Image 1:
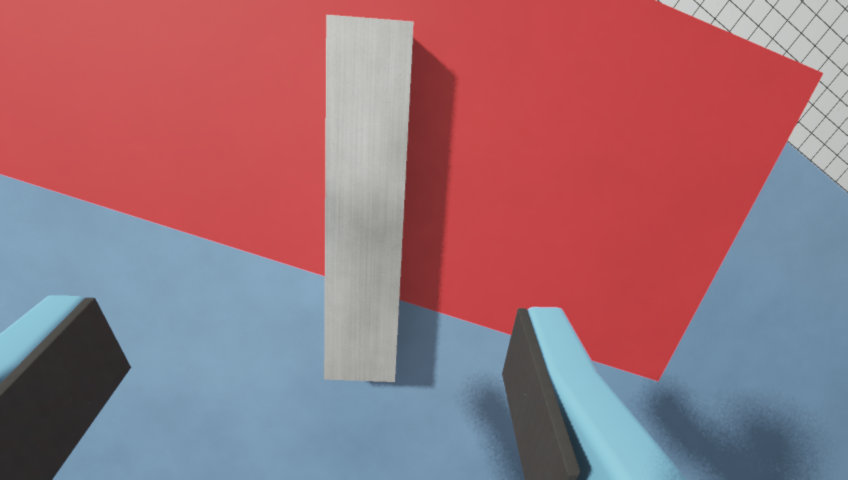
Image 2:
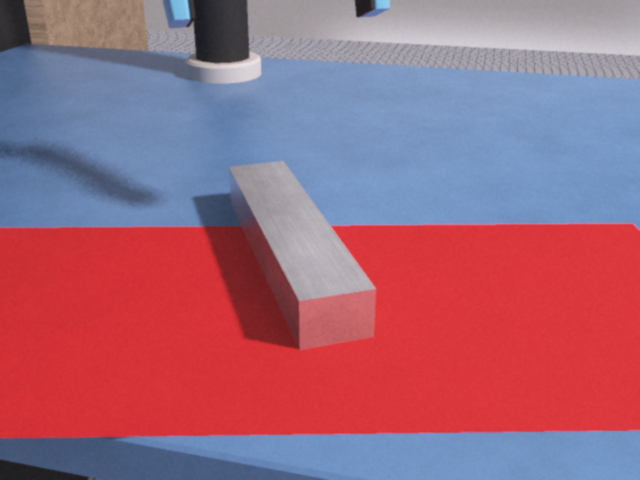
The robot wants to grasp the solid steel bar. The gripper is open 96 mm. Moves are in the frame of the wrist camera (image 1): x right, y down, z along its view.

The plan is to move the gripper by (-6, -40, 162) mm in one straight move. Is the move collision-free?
No.

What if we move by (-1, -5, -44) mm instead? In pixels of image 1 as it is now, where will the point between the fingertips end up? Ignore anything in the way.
(222, 379)

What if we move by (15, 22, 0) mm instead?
(376, 427)

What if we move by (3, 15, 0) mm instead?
(326, 397)

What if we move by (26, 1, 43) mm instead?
(421, 310)
